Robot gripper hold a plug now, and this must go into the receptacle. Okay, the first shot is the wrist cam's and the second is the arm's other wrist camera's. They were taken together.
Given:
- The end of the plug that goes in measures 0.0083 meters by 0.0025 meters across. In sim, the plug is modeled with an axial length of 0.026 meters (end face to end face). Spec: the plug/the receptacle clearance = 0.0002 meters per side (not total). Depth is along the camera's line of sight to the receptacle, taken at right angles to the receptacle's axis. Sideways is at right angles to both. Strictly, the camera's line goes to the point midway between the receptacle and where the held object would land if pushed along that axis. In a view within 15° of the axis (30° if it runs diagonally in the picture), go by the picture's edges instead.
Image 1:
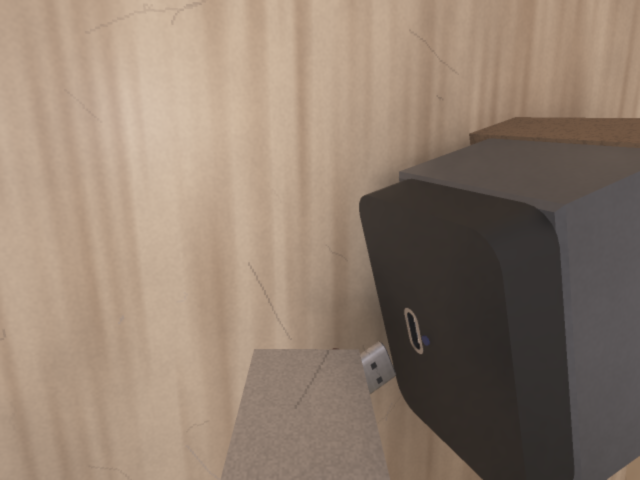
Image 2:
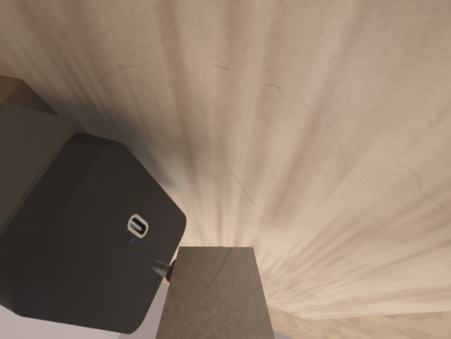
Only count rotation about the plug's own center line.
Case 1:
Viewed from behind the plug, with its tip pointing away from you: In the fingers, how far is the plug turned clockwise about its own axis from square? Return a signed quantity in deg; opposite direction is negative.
-19
